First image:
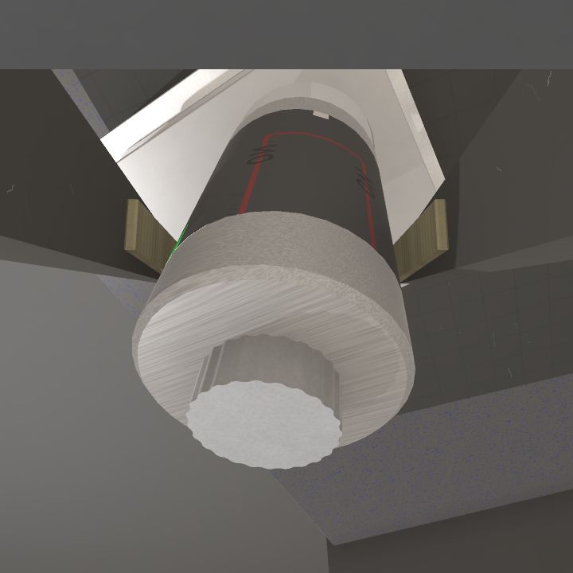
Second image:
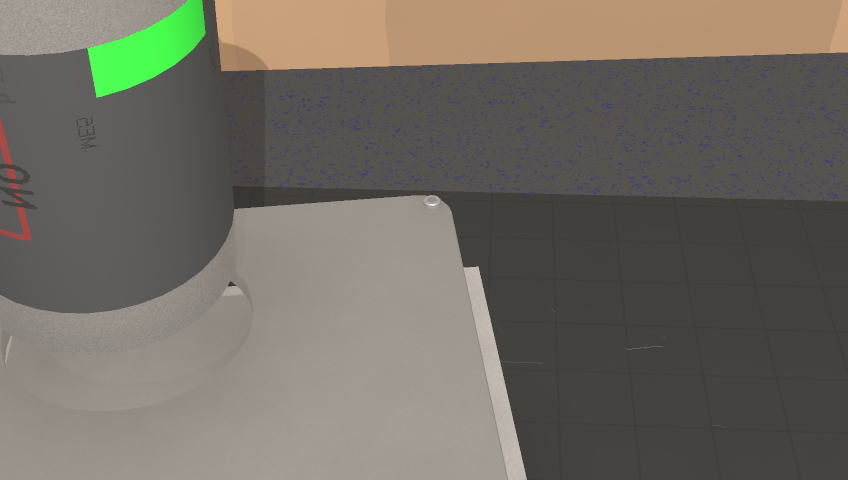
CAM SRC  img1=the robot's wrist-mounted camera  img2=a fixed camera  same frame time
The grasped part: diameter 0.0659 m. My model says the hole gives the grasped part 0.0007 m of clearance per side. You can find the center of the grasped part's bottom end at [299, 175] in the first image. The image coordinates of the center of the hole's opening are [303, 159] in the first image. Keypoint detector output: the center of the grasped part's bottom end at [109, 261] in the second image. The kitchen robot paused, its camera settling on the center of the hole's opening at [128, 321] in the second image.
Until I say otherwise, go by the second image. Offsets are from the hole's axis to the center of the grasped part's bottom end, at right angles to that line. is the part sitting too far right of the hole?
no

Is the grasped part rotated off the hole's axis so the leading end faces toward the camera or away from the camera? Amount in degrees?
Away, 7.6°

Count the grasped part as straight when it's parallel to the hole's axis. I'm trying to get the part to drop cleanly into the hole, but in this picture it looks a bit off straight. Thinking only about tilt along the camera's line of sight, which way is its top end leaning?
Toward the camera

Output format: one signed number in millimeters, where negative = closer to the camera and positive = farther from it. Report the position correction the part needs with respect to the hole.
2

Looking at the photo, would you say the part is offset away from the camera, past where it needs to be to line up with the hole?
No

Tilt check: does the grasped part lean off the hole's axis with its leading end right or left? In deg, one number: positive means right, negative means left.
-0.8

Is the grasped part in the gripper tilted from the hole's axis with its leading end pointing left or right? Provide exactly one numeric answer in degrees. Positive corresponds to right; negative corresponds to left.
-0.8
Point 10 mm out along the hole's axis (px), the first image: [304, 166]
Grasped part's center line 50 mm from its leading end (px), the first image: [290, 239]
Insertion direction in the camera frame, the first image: [0.00, -0.56, 0.83]
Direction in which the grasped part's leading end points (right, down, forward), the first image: [0.09, -0.63, 0.77]
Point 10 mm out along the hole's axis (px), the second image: [122, 293]
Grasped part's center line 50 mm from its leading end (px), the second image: [78, 108]
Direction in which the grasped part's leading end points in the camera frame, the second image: [-0.04, 0.71, 0.70]
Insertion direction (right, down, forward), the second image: [0.02, 0.79, 0.61]
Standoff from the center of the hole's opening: 23 mm
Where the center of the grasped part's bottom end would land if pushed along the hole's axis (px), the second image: [124, 327]
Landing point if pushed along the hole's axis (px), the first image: [298, 159]

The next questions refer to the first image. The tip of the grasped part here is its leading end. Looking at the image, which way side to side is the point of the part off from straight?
Right

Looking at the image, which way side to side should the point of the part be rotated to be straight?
Left
